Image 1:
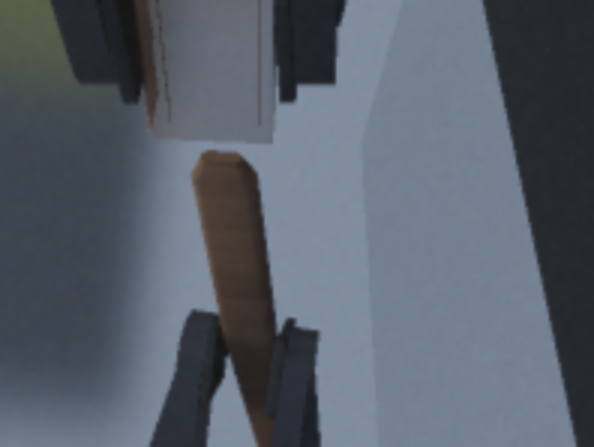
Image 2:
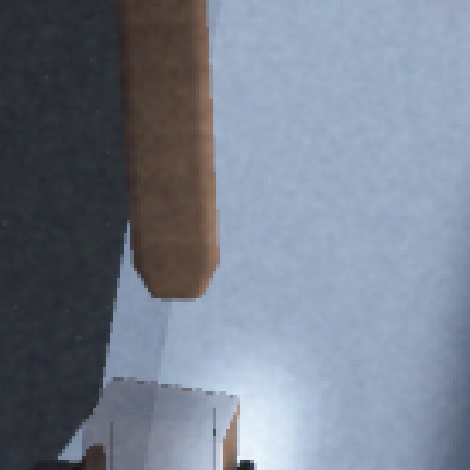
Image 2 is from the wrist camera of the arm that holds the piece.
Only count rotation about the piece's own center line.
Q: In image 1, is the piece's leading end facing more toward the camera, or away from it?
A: toward
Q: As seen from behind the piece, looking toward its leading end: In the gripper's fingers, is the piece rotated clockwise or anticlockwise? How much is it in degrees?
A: clockwise, 3°
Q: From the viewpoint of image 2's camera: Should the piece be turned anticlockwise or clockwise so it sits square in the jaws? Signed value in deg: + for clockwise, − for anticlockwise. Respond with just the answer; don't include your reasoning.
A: -3
